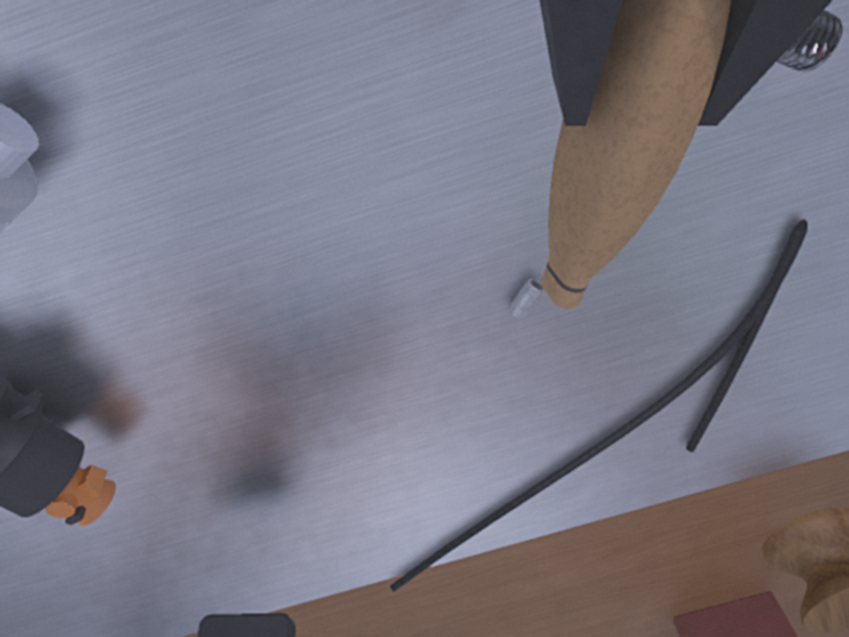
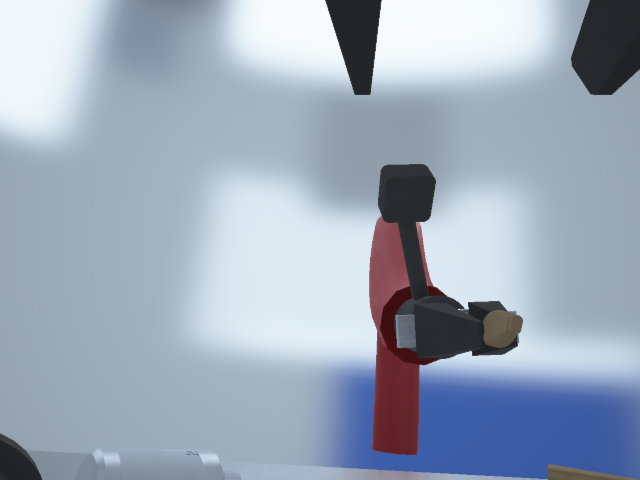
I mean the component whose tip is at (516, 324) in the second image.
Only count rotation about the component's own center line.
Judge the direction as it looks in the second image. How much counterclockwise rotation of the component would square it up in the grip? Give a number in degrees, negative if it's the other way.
20
